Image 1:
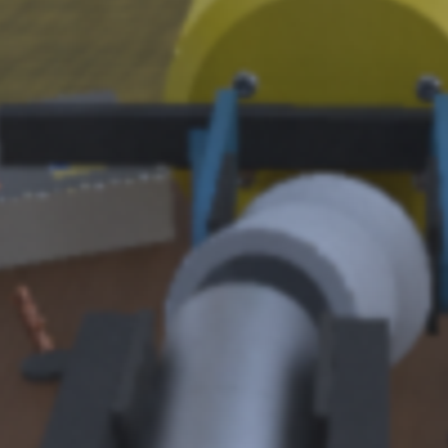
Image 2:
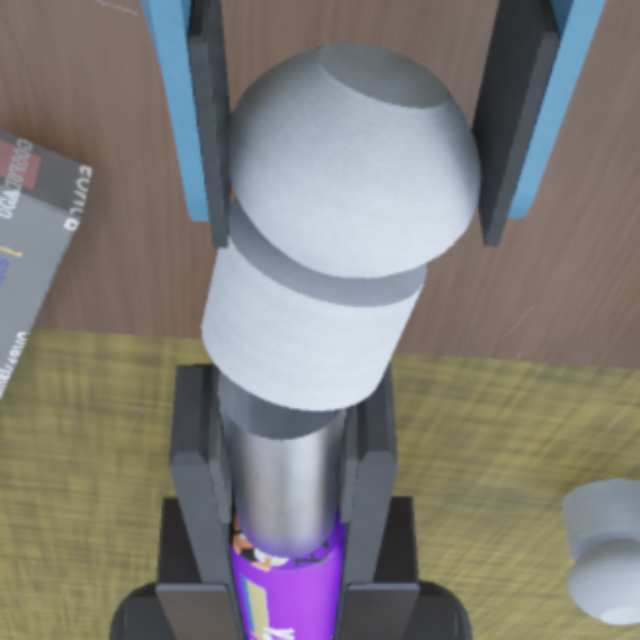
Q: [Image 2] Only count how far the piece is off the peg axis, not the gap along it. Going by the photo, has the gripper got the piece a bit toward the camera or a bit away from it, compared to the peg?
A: A bit away from the camera, 1.0 mm.
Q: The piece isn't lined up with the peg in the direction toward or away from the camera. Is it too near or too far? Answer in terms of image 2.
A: Too far
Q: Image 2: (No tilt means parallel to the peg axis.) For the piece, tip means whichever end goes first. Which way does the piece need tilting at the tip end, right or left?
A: Right
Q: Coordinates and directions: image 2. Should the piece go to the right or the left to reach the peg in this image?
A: The left
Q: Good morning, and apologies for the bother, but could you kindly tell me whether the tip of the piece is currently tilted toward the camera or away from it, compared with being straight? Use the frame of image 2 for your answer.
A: Toward
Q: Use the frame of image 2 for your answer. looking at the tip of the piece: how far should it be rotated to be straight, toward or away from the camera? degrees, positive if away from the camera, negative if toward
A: +14°
